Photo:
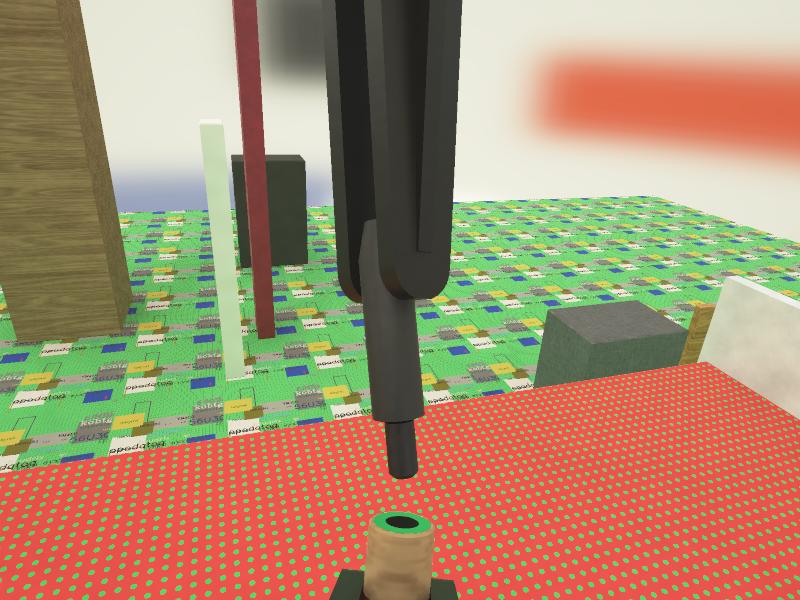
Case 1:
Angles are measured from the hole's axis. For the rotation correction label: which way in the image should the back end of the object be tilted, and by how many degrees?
Right, 10°
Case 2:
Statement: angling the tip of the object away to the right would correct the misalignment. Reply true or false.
false
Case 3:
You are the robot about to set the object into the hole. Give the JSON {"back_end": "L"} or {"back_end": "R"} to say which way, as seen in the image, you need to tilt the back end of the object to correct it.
{"back_end": "R"}
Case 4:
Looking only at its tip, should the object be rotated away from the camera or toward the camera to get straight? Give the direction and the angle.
Toward the camera, 3°
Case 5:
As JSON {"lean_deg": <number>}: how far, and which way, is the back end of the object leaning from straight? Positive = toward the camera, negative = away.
{"lean_deg": 3}
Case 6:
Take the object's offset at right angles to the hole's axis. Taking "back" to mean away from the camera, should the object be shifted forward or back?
forward
